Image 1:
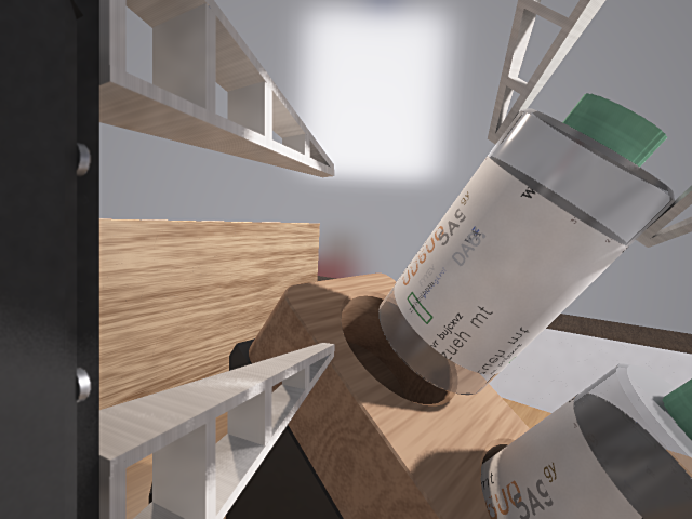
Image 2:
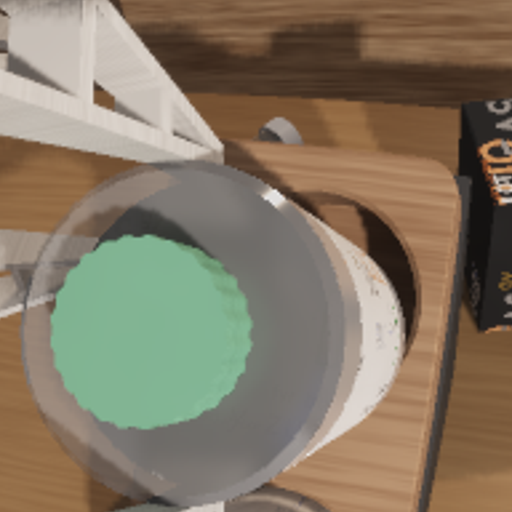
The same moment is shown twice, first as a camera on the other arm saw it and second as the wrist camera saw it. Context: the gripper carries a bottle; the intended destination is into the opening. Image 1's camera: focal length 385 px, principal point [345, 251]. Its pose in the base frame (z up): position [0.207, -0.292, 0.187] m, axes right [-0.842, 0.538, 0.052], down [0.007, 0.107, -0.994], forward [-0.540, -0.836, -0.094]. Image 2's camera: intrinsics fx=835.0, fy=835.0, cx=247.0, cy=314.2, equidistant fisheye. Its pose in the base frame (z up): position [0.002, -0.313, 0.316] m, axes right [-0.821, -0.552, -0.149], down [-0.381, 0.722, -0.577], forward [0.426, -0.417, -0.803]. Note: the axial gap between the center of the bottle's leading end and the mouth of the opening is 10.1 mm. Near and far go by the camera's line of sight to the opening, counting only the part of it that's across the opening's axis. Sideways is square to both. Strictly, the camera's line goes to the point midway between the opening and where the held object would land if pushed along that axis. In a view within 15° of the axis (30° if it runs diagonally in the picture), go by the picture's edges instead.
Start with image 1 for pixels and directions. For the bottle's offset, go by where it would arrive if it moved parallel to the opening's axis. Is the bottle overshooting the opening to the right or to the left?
right
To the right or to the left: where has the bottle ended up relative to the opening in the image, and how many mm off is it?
To the right, 9.9 mm
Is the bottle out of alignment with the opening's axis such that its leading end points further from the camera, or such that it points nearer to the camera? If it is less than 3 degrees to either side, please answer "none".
none
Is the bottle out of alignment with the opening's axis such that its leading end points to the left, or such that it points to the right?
Right
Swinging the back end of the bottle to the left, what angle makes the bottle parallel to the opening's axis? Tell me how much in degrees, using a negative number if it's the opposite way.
-2.7
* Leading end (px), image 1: [430, 343]
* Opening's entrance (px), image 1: [400, 341]
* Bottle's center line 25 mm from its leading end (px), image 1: [464, 303]
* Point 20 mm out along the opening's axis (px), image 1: [426, 313]
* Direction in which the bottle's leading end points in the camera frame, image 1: [-0.47, 0.77, 0.43]
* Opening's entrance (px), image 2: [306, 298]
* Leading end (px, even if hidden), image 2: [302, 335]
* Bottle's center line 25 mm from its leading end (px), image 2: [279, 335]
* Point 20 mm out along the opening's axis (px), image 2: [289, 298]
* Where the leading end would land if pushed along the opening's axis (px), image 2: [310, 334]
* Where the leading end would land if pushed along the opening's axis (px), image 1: [416, 357]
